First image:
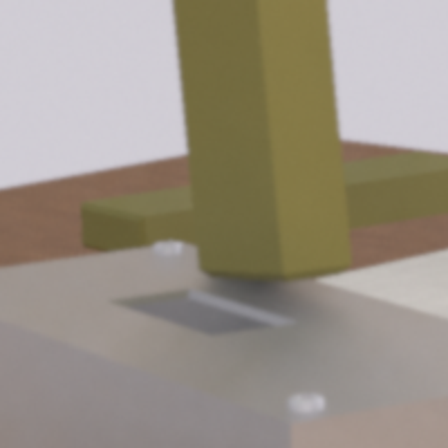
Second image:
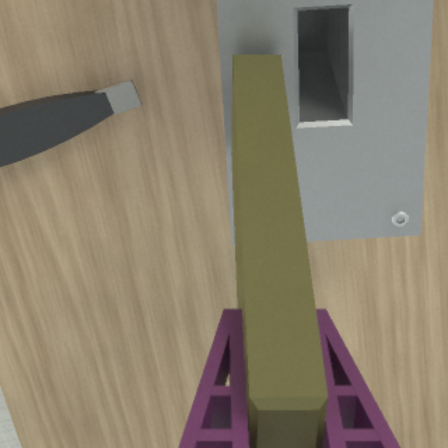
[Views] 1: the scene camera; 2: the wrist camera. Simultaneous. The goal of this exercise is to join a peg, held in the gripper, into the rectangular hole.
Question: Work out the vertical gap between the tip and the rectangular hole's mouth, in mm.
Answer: 1.8
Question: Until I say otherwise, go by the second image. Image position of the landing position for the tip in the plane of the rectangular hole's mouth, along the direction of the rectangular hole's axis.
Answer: (254, 100)
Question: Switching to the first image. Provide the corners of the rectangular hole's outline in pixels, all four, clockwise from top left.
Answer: (115, 301), (187, 290), (288, 322), (214, 333)
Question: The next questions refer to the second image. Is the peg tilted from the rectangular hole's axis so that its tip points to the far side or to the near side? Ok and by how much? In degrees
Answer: 7.6° to the near side
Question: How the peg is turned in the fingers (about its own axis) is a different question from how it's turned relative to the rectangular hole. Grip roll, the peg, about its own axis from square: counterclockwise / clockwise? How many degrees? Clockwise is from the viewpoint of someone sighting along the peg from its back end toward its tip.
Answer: 0.0°
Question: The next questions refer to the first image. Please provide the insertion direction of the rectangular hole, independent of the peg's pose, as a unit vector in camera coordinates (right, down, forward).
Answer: [0.03, 0.96, 0.29]
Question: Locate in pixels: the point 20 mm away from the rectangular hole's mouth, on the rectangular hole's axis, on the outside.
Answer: (195, 164)
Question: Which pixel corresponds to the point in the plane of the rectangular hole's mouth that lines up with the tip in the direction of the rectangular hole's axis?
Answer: (275, 288)
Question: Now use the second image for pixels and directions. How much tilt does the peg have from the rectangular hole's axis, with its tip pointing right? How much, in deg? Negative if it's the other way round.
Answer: +1.2
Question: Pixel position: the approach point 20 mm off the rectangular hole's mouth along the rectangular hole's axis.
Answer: (333, 102)
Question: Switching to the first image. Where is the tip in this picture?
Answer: (274, 276)
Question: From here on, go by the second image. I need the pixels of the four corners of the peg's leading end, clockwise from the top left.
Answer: (237, 56), (275, 56), (270, 146), (236, 146)
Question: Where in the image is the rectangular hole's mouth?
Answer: (323, 68)
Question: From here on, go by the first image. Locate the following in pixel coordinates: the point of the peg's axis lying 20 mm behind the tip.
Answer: (260, 131)
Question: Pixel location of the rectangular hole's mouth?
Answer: (200, 311)
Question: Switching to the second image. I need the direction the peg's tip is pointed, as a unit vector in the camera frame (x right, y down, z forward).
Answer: [-0.01, -0.61, 0.80]
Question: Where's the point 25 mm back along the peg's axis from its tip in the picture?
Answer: (260, 164)
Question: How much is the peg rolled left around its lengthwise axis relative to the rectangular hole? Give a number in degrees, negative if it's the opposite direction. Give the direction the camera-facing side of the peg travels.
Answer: -3.6
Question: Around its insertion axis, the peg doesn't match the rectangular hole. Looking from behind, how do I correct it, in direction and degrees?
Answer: Counter-clockwise by 3.6°
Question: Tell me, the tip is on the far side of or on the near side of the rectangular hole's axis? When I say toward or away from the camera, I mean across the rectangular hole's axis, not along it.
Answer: far side
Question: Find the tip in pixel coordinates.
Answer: (255, 103)
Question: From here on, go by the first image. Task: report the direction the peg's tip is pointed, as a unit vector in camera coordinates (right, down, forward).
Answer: [0.10, 0.98, 0.17]
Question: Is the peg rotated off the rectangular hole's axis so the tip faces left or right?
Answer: right
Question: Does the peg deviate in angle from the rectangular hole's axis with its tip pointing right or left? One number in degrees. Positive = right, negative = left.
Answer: +3.9
